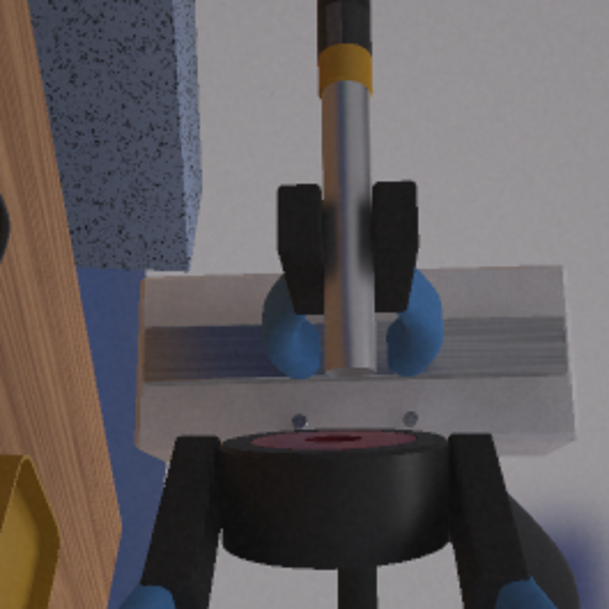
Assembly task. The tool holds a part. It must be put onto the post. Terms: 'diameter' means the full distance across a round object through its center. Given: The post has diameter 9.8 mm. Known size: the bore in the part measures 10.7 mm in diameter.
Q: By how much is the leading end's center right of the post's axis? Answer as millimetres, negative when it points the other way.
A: -3.4

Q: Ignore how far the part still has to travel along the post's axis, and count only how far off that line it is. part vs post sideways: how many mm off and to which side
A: 3.4 mm, left

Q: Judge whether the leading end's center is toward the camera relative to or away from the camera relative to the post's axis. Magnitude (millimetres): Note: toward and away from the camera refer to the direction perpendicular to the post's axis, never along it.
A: Hard to tell from this view: somewhere between 8.0 mm toward and 2.0 mm away. I'd look again from closer, or from another side.

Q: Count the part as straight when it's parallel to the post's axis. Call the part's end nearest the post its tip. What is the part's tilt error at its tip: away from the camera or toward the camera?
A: The tip is off by 12° toward the camera.

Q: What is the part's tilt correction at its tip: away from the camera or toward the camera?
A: The tip needs 12° away from the camera.

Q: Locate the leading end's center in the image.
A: [333, 438]

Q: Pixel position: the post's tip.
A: [350, 372]

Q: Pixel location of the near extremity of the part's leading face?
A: [332, 453]

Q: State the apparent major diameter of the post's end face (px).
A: 51 px

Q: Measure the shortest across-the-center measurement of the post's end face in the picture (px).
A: 10 px

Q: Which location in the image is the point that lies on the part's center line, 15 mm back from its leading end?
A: [335, 518]

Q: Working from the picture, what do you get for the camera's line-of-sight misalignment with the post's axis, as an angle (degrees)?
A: 79°

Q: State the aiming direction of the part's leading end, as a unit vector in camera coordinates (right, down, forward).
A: [-0.02, -1.00, -0.10]

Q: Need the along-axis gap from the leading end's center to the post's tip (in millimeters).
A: 13.1 mm

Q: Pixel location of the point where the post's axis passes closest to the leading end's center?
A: [352, 440]

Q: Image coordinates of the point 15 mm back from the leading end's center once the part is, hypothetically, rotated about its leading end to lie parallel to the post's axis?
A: [335, 520]

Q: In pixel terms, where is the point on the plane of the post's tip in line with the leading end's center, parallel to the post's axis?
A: [332, 369]
